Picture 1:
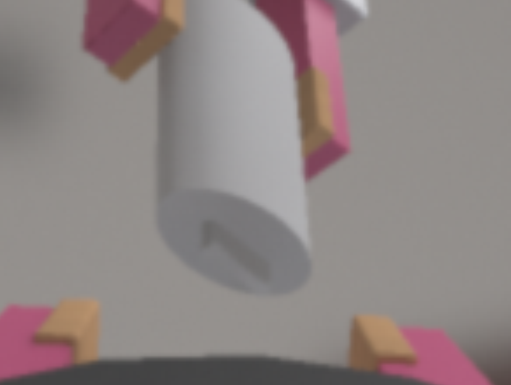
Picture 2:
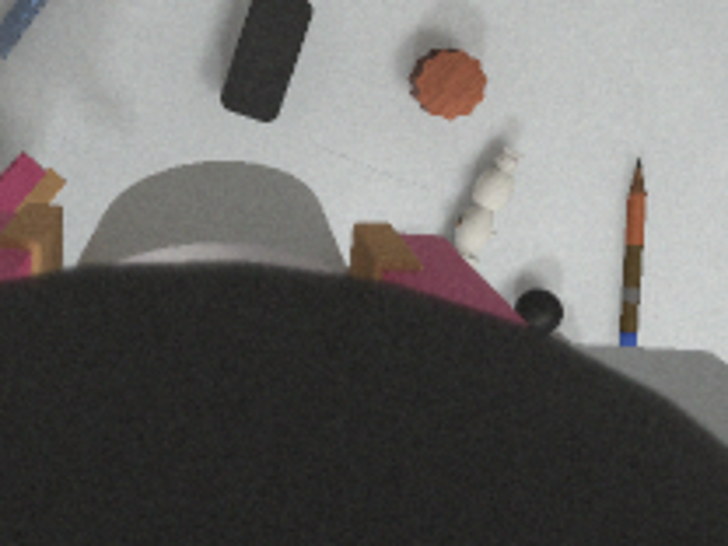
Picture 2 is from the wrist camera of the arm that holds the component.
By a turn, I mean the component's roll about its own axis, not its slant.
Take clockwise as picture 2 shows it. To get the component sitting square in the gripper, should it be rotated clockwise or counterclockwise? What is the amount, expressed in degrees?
Clockwise, 9.8°
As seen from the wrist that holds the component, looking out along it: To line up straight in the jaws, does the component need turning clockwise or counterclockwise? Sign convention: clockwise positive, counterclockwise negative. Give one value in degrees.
9.8
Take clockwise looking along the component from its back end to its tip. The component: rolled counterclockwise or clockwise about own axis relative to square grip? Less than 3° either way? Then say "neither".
Counterclockwise
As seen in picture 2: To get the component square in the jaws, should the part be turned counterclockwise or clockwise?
Clockwise
